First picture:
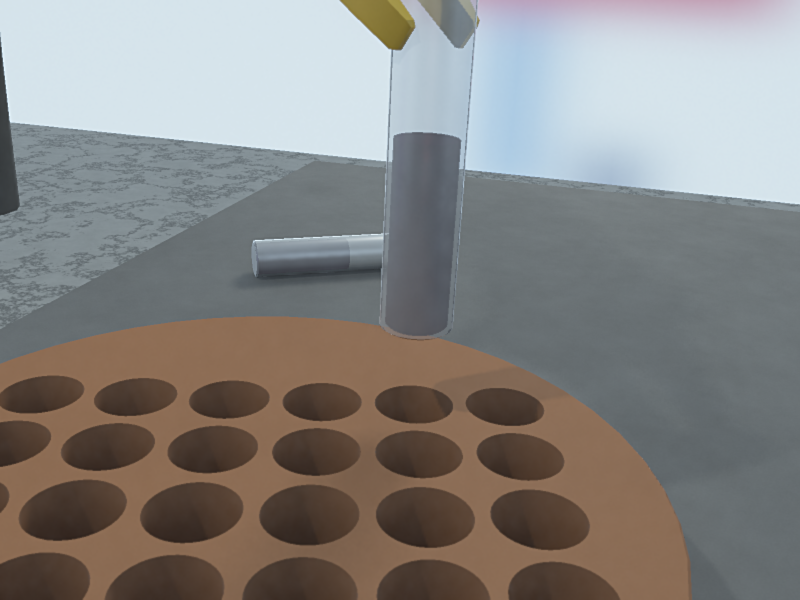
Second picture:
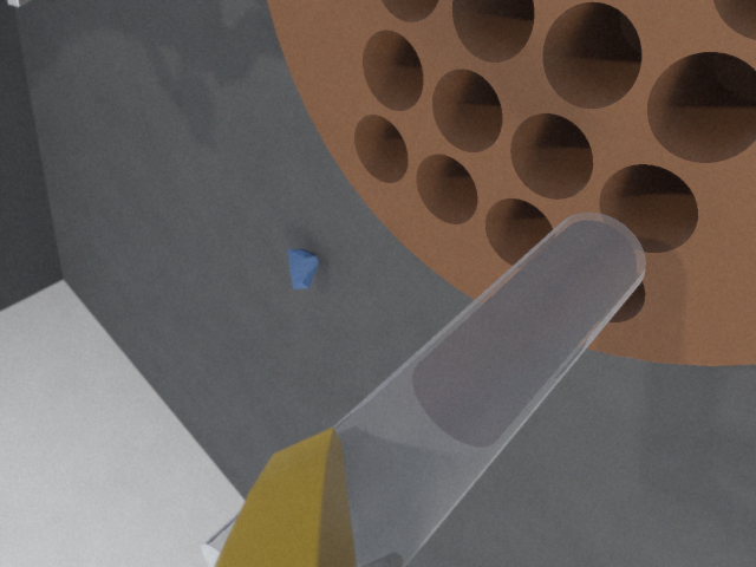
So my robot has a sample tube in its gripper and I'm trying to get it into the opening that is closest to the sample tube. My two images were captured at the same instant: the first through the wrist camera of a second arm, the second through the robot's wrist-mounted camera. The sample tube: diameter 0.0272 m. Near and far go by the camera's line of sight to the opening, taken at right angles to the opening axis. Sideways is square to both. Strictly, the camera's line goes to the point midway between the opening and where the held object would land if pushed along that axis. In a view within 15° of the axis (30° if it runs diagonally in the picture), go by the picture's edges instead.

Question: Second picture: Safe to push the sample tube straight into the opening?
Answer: Yes. It's lined up and straight, so push it straight in.
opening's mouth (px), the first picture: [413, 403]
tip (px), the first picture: [416, 326]
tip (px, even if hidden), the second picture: [598, 254]
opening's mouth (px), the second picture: [646, 210]
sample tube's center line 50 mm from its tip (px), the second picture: [502, 353]
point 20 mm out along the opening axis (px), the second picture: [618, 238]
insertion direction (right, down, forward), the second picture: [0.66, -0.49, 0.57]
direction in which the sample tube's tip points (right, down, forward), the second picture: [0.66, -0.49, 0.57]
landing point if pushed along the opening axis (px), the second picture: [645, 206]
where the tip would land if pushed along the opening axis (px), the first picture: [411, 404]
